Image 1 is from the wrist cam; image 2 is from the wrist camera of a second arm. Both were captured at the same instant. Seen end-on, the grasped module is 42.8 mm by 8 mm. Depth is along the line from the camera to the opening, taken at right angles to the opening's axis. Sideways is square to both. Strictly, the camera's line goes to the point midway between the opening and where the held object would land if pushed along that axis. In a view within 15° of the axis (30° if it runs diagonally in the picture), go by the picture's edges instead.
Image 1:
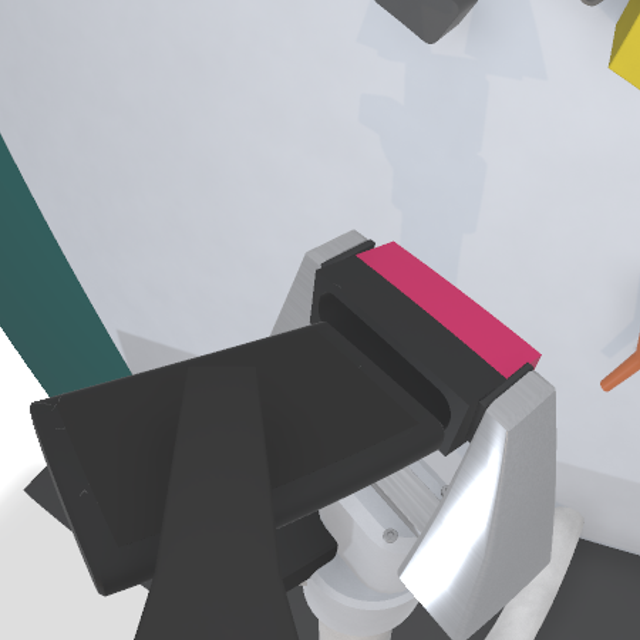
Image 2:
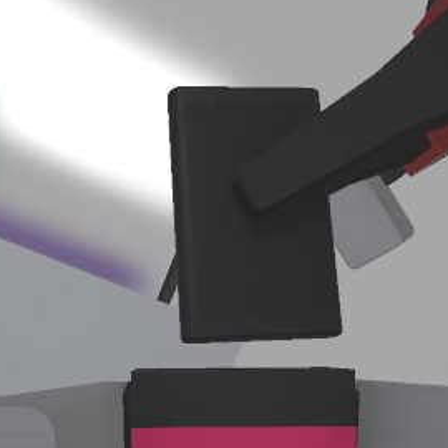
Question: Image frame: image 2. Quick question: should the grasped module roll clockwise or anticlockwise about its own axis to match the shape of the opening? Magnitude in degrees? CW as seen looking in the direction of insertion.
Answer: clockwise, 5 deg
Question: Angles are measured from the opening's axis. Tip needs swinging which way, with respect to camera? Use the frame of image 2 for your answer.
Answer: Away from the camera.
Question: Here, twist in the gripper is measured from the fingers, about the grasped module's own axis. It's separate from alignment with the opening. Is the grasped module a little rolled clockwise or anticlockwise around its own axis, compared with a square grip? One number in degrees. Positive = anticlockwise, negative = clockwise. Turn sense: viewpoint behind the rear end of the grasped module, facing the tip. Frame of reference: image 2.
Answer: 5
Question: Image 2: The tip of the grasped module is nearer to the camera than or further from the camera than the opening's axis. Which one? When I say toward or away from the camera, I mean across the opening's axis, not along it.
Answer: further
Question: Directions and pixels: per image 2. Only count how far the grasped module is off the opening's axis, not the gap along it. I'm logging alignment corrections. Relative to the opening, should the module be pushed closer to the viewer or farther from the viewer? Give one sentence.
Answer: It should be pushed closer to the viewer.
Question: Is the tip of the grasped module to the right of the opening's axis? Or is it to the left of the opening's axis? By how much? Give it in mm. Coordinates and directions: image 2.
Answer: right, 6.4 mm
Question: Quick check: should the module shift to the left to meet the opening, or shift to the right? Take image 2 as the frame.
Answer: It should shift to the left.
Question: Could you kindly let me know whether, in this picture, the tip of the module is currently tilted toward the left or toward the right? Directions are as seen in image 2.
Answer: The tip is tilted toward the right.
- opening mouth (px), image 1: [378, 358]
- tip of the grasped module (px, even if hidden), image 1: [377, 380]
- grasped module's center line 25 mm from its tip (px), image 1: [281, 416]
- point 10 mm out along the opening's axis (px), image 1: [346, 375]
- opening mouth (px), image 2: [237, 368]
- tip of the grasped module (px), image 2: [262, 339]
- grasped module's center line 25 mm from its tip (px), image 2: [254, 247]
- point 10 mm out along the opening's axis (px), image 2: [236, 329]
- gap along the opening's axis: 7.6 mm
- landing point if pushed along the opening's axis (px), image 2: [262, 368]
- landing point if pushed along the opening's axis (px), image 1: [402, 367]
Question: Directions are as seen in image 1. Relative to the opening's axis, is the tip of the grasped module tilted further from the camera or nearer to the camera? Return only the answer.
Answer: further
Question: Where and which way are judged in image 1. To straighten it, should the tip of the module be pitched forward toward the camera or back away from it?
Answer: The tip should be pitched forward toward the camera.
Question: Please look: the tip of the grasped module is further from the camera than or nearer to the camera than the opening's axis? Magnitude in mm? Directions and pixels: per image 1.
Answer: nearer, 6.7 mm
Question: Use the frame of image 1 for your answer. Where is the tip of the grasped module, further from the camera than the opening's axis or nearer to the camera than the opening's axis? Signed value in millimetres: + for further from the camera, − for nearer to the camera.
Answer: -6.7
